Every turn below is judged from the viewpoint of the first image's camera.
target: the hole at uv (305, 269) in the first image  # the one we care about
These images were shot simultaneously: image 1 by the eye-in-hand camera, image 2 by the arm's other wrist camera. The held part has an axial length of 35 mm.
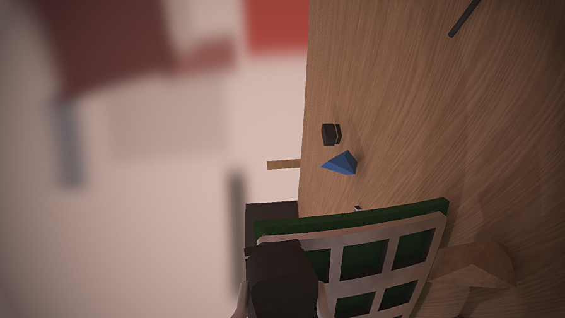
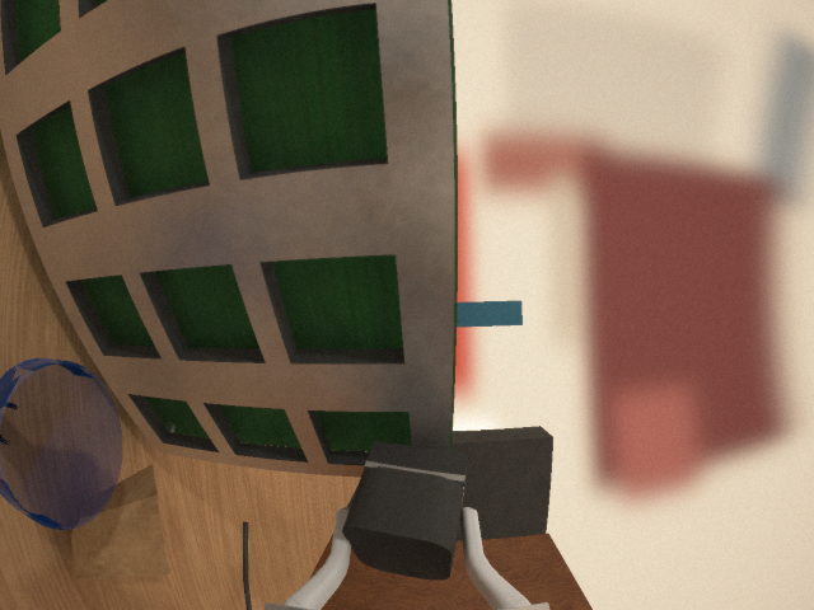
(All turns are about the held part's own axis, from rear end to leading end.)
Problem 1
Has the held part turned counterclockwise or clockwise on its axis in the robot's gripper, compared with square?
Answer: counterclockwise
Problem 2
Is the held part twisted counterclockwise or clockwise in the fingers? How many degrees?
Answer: counterclockwise, 4.2 degrees
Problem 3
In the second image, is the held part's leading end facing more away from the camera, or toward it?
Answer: away
